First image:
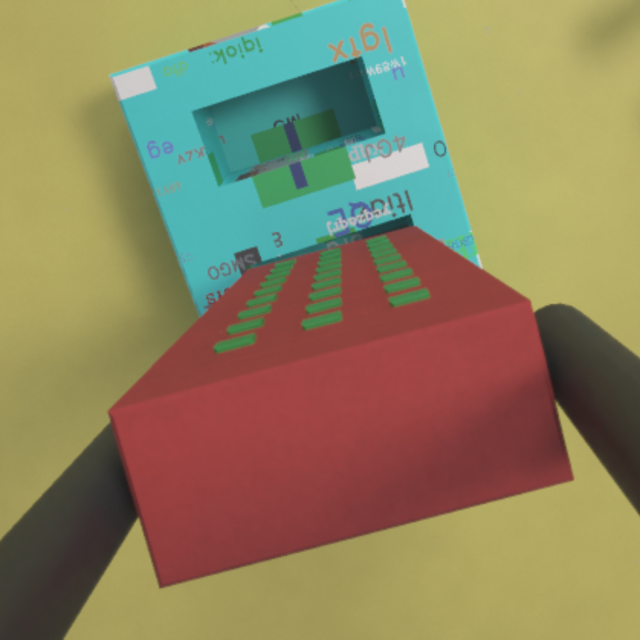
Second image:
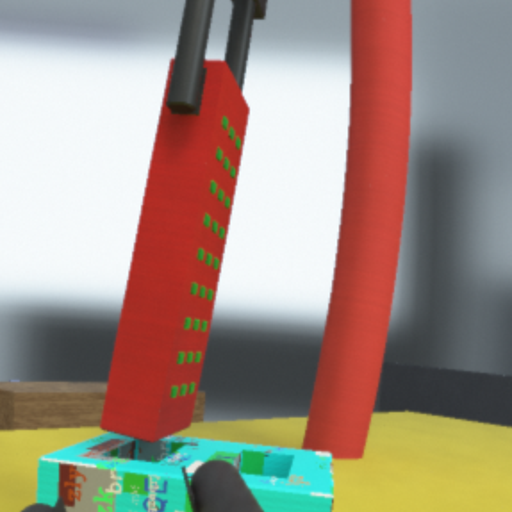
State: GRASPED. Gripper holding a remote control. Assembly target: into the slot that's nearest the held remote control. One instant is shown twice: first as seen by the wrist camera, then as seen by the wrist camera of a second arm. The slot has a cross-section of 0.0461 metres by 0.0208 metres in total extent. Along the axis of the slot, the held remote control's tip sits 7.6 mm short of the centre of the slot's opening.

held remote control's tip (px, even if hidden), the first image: (341,283)
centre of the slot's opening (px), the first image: (340,276)
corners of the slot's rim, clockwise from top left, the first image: (246,266), (410,213), (432,285), (271,336)
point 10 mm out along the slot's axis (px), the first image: (341,285)
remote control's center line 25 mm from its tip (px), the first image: (341,297)
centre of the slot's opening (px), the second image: (147,449)
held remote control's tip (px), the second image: (148,428)
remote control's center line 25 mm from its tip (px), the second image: (161,362)
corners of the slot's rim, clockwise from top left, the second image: (99,455), (139,437), (188,443), (157,463)
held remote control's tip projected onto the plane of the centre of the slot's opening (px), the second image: (146,449)
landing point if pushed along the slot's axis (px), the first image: (340,276)

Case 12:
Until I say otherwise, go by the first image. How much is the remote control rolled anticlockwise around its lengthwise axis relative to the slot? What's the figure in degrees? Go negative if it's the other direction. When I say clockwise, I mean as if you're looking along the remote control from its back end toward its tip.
-3

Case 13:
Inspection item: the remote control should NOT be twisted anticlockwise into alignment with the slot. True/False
False

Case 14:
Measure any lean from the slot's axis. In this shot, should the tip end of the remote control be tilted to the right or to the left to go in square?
It should be tilted to the left.

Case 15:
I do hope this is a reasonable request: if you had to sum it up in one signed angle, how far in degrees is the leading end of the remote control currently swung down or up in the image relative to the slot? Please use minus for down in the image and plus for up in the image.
-7°

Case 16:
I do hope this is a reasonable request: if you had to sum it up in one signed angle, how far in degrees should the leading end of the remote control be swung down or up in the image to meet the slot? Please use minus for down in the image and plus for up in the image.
+7°

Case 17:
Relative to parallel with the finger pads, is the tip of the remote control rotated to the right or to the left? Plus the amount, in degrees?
2° left

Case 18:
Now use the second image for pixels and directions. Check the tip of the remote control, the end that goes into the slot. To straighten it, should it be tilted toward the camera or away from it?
Toward the camera

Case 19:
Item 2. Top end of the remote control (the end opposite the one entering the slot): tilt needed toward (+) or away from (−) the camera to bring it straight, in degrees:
-3°
